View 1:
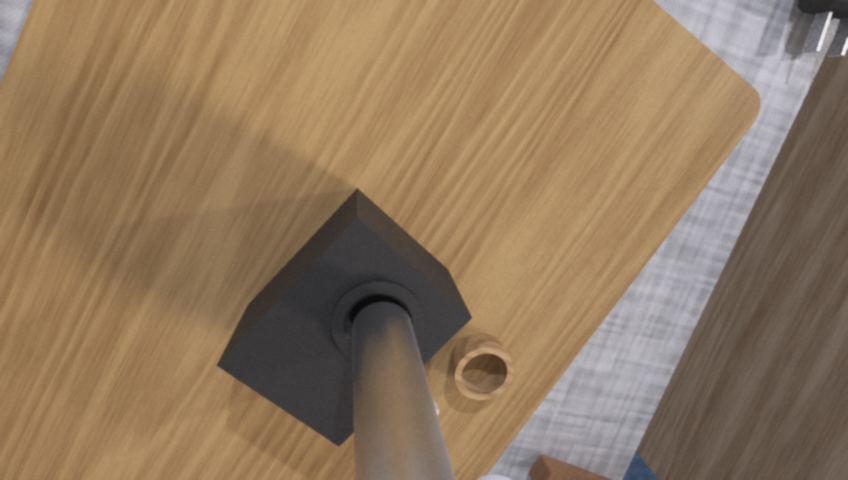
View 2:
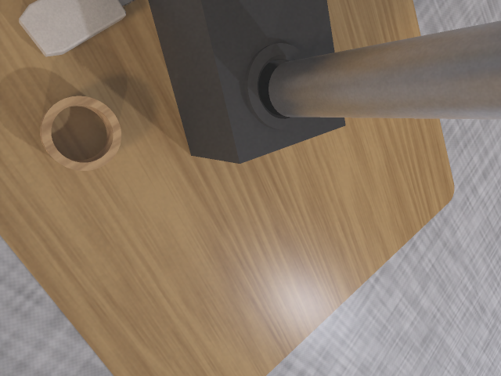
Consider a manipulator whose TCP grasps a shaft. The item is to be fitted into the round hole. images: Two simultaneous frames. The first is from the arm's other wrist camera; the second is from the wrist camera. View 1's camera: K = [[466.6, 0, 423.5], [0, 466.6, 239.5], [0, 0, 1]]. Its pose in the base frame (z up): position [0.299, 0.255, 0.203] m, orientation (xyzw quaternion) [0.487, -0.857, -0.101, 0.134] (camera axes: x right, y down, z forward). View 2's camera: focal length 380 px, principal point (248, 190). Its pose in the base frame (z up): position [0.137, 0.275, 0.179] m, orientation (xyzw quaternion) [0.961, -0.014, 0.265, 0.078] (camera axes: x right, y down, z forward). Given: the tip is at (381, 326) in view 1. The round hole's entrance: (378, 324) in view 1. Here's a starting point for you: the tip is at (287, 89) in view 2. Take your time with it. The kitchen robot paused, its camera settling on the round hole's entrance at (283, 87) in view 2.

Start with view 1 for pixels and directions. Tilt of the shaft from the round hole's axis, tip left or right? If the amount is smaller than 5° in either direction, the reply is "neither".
neither
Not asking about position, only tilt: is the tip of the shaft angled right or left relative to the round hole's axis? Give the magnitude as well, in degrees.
Left, 1°
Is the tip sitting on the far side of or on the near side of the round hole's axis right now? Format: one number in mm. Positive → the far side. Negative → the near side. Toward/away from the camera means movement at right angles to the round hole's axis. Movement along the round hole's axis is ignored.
-0.5
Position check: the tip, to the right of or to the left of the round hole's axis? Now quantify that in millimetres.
Right, 1.1 mm
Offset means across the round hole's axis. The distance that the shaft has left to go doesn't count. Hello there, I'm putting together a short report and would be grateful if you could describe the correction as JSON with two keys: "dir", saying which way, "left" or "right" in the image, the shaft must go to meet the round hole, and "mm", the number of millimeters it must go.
{"dir": "left", "mm": 1.1}
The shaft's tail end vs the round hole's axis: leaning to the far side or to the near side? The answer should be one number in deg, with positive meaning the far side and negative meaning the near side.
-1
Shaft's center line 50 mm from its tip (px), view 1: (395, 418)
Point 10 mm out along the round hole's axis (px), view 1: (379, 338)
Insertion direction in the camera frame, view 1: [-0.13, -0.30, 0.94]
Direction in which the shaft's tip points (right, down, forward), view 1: [-0.15, -0.29, 0.95]
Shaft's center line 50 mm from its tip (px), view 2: (395, 80)
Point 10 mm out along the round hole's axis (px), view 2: (299, 84)
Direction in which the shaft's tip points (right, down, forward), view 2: [-0.51, -0.17, 0.84]
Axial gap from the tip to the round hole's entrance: 2.8 mm
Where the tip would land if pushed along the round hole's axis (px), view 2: (283, 90)
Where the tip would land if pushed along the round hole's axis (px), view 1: (381, 322)
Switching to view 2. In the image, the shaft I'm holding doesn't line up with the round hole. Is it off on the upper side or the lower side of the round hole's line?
lower
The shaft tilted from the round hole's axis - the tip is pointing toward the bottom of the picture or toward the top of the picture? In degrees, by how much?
Up, 2°
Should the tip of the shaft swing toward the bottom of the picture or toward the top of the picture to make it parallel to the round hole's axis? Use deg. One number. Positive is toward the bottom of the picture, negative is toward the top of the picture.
2
